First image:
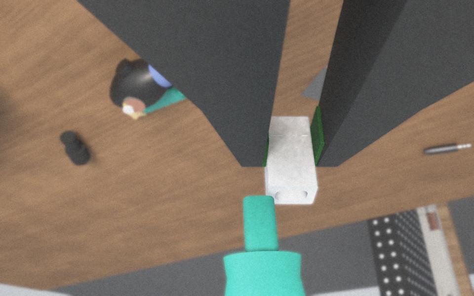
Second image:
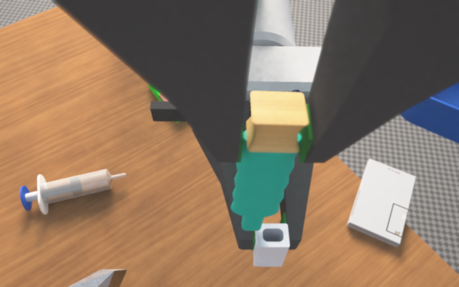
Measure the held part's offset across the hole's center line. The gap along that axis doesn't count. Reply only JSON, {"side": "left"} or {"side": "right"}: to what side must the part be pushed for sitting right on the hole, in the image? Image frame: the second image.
{"side": "right"}

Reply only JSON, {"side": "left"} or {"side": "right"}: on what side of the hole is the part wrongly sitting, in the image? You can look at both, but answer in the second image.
{"side": "left"}

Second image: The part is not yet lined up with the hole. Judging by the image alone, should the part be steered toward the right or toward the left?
Toward the right

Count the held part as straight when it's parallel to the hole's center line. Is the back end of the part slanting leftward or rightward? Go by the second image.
It slants rightward.

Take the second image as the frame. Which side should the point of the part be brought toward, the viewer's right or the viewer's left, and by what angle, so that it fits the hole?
The viewer's right, 2°
